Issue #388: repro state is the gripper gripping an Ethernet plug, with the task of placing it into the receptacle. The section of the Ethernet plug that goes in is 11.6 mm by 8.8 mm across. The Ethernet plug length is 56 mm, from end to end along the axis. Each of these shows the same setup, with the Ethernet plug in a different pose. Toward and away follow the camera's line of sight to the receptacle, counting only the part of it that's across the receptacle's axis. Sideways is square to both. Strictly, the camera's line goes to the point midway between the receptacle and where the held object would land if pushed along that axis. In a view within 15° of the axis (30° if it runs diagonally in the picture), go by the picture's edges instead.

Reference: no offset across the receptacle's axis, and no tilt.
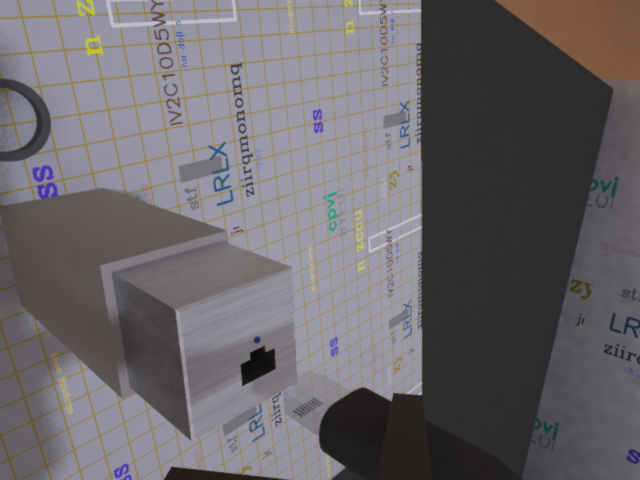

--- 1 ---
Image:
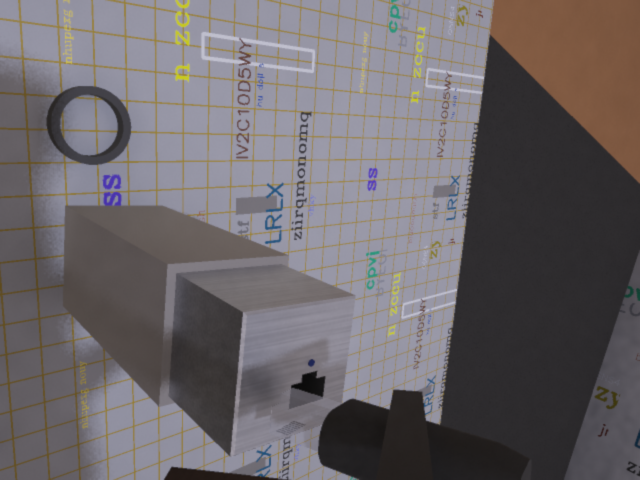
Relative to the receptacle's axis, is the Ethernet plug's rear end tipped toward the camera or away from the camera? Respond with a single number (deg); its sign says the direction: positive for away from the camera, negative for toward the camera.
11
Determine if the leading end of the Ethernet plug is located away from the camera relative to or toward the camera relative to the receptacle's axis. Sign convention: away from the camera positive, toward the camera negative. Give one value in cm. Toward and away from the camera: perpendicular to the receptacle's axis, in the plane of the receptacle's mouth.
-1.0
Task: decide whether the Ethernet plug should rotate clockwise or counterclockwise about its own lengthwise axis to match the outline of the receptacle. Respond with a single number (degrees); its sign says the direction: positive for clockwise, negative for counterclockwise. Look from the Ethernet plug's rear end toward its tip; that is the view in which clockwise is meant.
-3
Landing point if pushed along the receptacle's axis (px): x=270, y=401

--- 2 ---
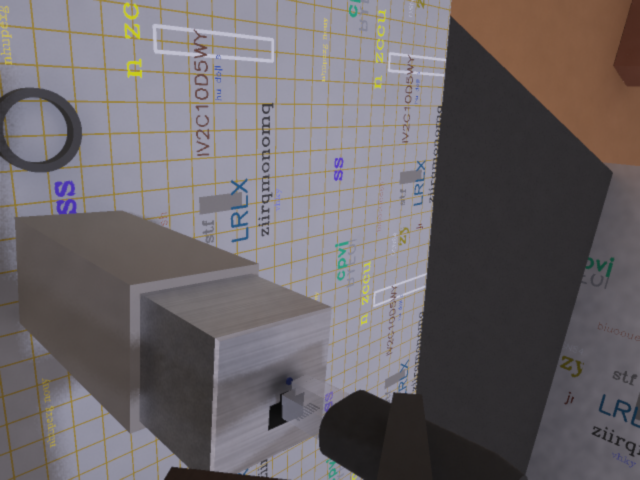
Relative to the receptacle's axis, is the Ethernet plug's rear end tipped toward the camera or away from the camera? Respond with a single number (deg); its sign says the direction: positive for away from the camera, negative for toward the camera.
1
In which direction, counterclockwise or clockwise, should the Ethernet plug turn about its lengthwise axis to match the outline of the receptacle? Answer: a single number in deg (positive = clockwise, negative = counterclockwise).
6
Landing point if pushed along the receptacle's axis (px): x=291, y=392

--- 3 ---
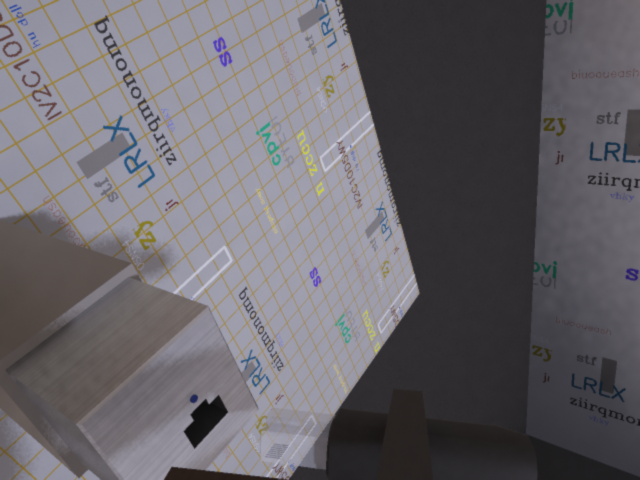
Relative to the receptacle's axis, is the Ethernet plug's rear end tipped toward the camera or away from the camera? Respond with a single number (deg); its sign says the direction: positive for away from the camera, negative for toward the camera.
21
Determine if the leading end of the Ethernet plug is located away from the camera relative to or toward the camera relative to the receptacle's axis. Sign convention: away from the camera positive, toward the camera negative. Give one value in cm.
0.0
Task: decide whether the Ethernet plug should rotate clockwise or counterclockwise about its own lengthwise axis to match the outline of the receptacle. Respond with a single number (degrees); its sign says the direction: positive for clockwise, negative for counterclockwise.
-36
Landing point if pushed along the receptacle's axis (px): x=215, y=407

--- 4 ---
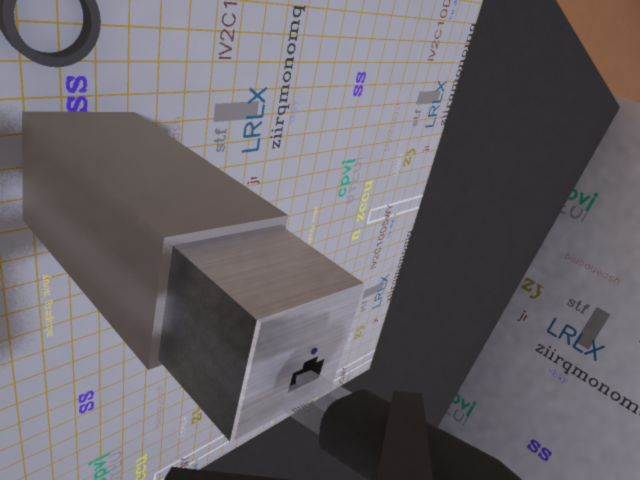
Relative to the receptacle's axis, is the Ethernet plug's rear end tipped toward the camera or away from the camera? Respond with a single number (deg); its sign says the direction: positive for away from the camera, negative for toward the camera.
-13
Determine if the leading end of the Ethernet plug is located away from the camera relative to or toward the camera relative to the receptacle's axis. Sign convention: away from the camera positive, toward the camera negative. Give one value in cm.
-0.4
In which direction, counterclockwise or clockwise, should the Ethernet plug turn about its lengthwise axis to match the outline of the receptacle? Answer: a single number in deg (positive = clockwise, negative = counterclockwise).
-3
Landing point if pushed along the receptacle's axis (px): x=290, y=382

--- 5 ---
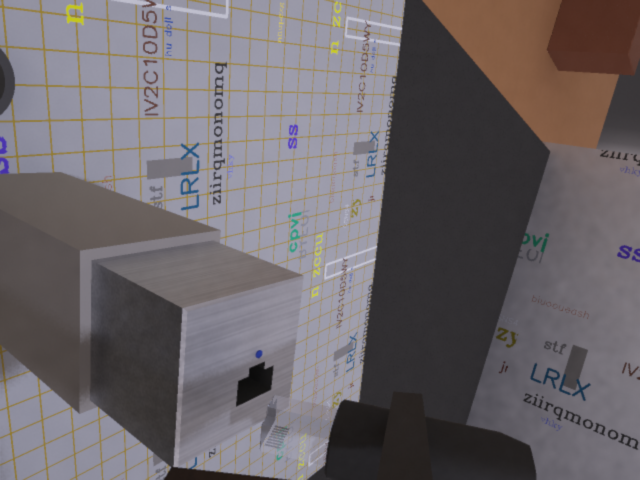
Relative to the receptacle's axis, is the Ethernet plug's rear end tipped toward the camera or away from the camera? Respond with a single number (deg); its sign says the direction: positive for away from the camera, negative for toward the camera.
20
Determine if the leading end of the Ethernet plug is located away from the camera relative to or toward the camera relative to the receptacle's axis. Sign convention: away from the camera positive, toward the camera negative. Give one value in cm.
-0.2
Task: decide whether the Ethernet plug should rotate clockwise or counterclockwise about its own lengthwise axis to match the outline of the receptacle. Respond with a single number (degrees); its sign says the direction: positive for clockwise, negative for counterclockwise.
2
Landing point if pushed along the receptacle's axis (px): x=239, y=403

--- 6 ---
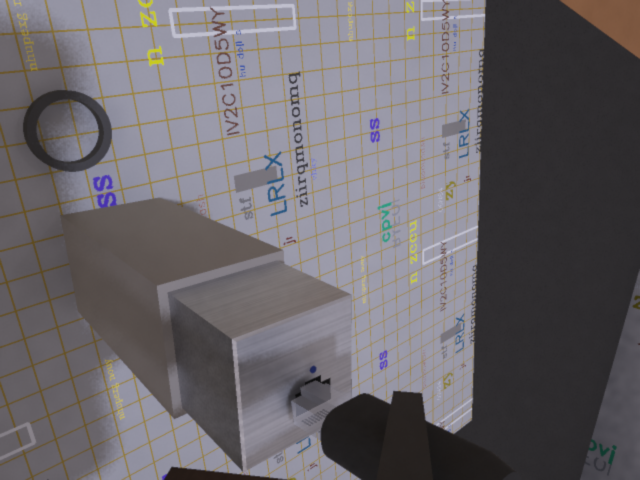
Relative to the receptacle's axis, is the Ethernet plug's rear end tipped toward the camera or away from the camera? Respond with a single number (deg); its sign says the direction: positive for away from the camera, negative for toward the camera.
-6
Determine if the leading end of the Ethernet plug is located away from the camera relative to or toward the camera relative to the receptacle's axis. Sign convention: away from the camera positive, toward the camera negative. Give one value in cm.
-0.2
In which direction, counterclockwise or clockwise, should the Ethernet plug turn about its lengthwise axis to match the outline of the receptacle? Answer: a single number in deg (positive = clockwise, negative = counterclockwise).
0
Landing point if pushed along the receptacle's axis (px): x=305, y=399
